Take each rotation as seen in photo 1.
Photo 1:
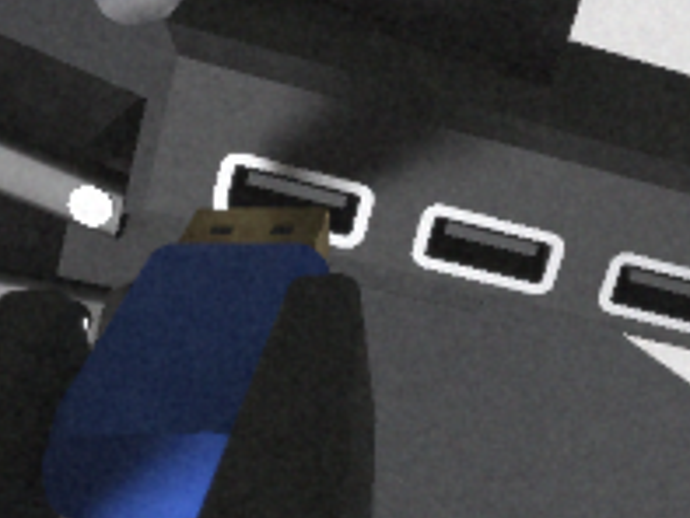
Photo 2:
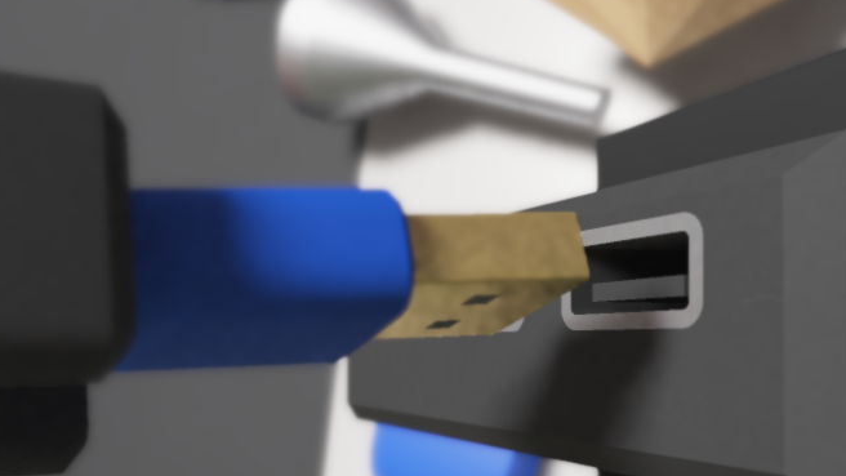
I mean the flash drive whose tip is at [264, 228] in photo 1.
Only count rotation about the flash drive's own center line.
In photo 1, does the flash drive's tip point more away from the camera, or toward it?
away

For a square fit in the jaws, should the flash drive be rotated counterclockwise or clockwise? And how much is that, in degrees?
counterclockwise, 4 degrees

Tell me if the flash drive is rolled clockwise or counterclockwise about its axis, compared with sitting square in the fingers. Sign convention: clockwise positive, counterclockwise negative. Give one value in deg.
4
